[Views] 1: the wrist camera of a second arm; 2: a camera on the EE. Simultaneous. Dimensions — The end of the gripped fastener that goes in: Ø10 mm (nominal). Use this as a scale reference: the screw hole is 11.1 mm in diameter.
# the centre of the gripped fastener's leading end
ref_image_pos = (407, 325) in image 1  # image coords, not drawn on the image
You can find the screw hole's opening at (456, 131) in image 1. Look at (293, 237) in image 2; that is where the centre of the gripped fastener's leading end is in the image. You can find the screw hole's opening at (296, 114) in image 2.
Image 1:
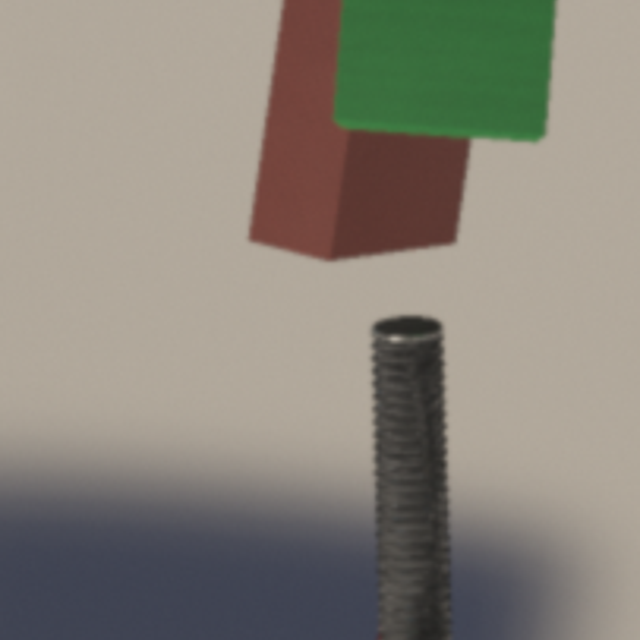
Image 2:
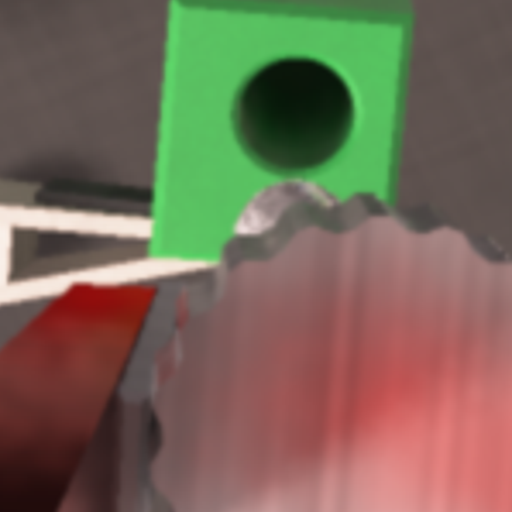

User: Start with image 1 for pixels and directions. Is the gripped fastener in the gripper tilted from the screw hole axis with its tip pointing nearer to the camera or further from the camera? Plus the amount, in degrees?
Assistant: 4° nearer
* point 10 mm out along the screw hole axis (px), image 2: (295, 139)
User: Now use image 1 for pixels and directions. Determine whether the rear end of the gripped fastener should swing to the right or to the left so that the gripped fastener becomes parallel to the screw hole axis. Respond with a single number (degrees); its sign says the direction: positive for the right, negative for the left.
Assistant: -6
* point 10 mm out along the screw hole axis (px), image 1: (451, 207)
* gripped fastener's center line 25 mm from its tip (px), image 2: (318, 301)
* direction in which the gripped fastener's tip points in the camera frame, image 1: [-0.03, -1.00, -0.09]
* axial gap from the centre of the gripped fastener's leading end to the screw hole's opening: 25.8 mm
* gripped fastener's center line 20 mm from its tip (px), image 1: (411, 472)
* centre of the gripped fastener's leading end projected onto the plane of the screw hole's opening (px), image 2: (296, 162)
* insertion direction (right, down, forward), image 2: [-0.10, -0.12, 0.99]
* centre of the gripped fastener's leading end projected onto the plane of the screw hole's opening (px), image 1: (422, 128)
